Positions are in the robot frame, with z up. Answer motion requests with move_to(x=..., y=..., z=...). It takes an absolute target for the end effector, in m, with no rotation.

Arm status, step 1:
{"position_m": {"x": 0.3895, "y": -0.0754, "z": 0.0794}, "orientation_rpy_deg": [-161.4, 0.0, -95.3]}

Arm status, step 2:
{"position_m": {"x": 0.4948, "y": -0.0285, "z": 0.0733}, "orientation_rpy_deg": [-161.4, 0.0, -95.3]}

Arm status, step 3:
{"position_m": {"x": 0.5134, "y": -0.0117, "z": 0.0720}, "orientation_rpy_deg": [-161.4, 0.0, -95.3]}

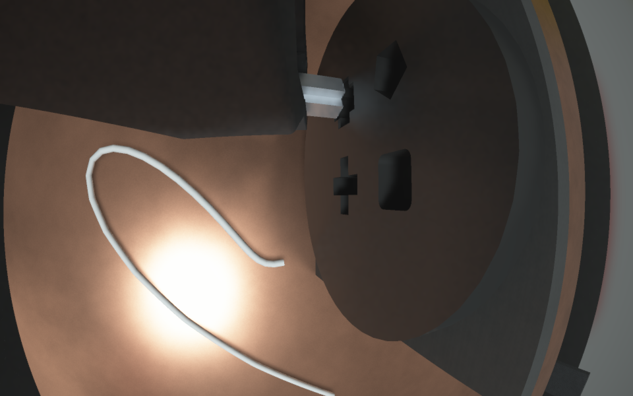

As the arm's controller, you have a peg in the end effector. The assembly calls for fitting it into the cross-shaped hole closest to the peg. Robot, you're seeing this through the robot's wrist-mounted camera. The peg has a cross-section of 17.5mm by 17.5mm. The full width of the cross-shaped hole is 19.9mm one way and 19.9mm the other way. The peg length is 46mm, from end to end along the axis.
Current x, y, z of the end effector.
{"x": 0.5134, "y": -0.0117, "z": 0.0720}
